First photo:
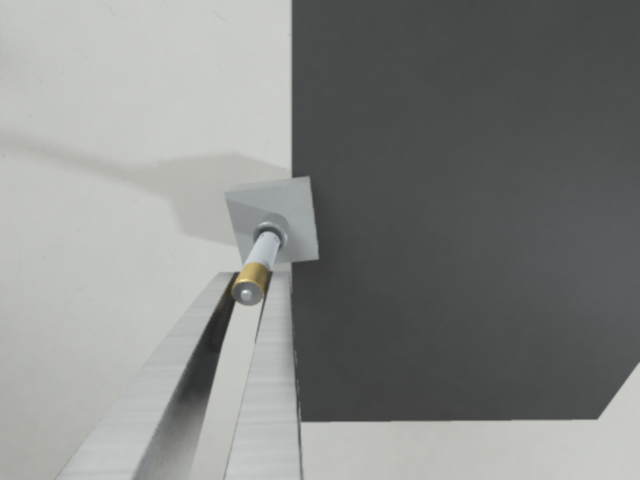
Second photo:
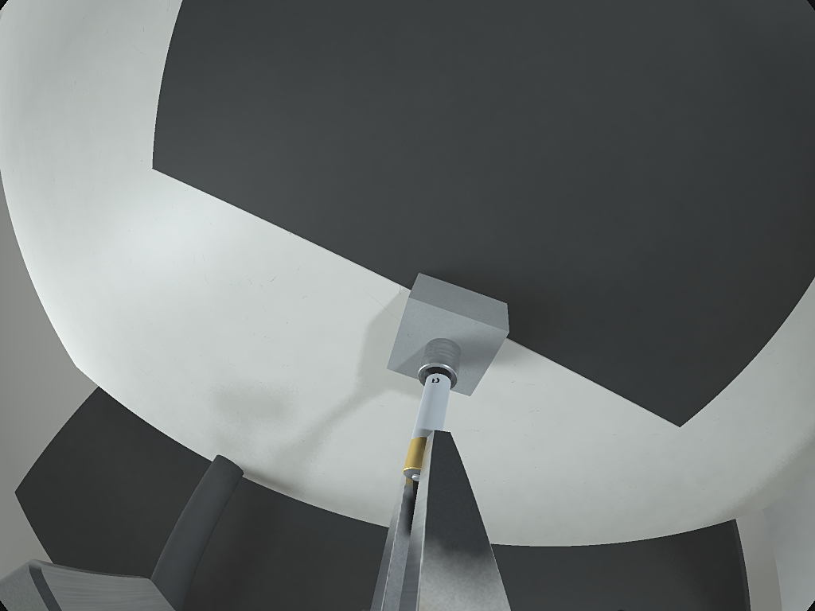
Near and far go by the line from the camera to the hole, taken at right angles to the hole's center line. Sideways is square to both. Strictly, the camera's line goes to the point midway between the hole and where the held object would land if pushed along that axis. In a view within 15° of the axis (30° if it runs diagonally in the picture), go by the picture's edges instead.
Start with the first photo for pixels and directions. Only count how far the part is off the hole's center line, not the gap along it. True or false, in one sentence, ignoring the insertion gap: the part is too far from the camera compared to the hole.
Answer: True, it is too far from the camera.
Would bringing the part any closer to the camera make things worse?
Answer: No
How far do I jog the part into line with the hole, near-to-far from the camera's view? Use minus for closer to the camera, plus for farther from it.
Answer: -1 mm
